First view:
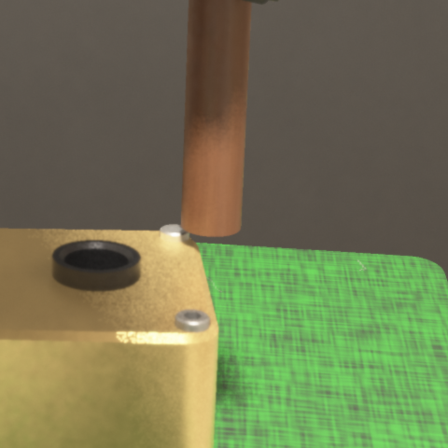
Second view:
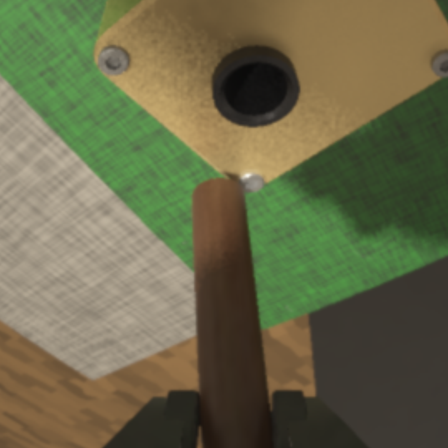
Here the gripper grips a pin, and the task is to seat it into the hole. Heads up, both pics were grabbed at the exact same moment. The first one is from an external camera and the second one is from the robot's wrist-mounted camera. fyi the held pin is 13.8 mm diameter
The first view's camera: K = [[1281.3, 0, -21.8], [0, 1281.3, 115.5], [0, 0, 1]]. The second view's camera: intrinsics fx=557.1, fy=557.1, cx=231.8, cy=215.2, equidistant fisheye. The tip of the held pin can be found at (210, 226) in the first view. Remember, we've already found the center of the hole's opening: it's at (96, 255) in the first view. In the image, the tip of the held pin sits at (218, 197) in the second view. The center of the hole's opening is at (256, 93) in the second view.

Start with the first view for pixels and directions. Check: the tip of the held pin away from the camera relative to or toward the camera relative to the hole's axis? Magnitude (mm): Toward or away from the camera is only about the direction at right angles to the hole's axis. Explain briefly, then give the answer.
The first view: tip at (210, 226), hole at (96, 255)
The second view: tip at (218, 197), hole at (256, 93)
Let g be the gap along the axis, d the offset away from the first view's camera, and s the offset to the right in the first view
s ≈ 25.4 mm
In the first view it looks 7.5 mm out along the axis: 0.93 g + 0.37 d - 0.02 s = 7.5
In the second view it looks 24.4 mm out along the axis: 0.58 g + 0.74 d + 0.34 s = 24.4
Solving: g = 0.2 mm, d = 21.1 mm
Answer: 21.1 mm away
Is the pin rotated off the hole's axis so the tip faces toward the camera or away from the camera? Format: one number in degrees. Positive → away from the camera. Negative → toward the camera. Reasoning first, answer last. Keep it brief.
Tip at (210, 226)
50 mm back along its center line: (219, 14)
If it were straight, that would be at (219, 14)
The difference has a component of 0.0 px away from the camera
At about 0.88 px/mm, that's 0.0 / 0.88 = 0.0 mm
Its back end leans asin(0.0 / 50) = 0° that way
Answer: 0
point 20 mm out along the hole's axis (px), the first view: (97, 169)
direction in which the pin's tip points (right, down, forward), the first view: [0.01, 0.96, 0.27]
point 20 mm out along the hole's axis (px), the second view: (267, 152)
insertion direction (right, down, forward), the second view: [-0.07, -0.73, 0.68]
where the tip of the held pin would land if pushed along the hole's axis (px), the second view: (218, 196)
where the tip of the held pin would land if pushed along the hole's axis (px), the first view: (210, 226)
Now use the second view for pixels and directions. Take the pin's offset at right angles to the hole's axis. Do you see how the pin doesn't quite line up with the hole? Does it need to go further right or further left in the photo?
It needs to go further right.
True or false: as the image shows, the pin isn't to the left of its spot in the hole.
False
